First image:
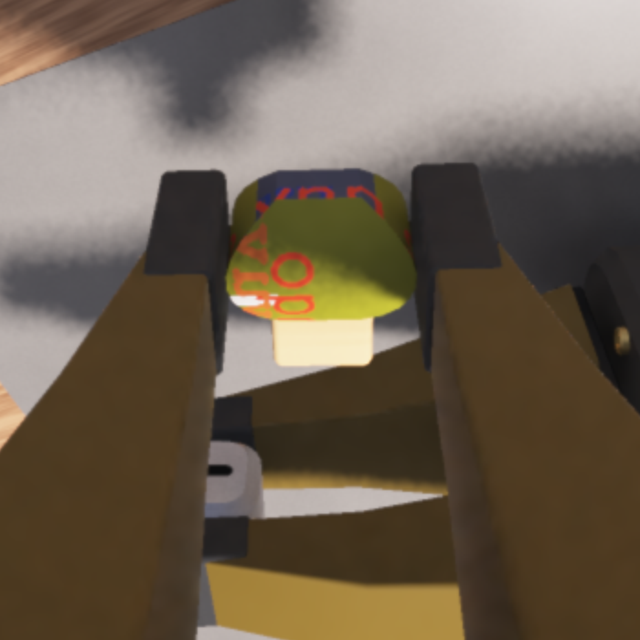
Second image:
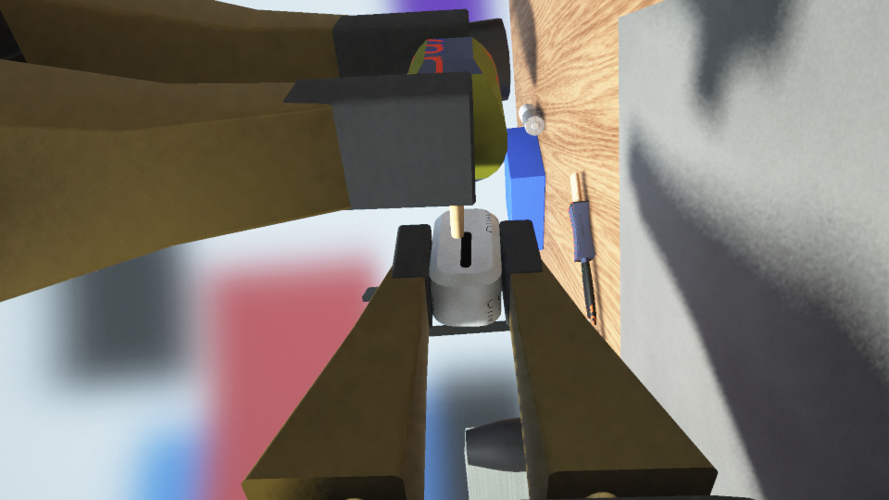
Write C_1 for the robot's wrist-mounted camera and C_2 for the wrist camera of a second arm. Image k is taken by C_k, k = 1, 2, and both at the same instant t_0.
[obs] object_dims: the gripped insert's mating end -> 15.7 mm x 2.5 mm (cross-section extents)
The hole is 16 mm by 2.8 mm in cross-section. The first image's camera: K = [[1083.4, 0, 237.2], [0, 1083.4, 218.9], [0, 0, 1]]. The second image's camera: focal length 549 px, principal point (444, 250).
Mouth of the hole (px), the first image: (187, 470)
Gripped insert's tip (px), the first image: (322, 360)
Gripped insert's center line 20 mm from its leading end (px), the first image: (320, 258)
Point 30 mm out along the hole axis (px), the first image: (171, 338)
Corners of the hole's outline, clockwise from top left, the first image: (145, 463), (232, 464), (231, 476), (142, 475)
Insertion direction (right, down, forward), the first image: [0.06, 0.83, 0.55]
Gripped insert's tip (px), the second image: (457, 217)
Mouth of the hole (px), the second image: (466, 248)
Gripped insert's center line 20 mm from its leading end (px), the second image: (453, 123)
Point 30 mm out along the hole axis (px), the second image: (461, 145)
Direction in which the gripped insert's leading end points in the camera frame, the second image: [0.06, 0.80, 0.59]
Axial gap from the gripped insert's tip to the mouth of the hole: 25.9 mm
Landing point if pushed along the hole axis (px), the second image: (462, 311)
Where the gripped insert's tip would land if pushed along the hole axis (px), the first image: (325, 473)
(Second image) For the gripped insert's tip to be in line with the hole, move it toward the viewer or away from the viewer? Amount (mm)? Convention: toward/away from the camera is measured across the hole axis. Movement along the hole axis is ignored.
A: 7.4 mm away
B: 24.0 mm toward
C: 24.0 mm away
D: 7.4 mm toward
C
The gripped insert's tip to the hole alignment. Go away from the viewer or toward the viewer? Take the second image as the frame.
Away
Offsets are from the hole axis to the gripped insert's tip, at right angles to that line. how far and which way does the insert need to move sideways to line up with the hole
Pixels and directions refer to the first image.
23.9 mm left
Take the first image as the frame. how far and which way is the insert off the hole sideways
23.9 mm right
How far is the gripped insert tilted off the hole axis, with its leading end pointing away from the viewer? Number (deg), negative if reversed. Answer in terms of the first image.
0.0
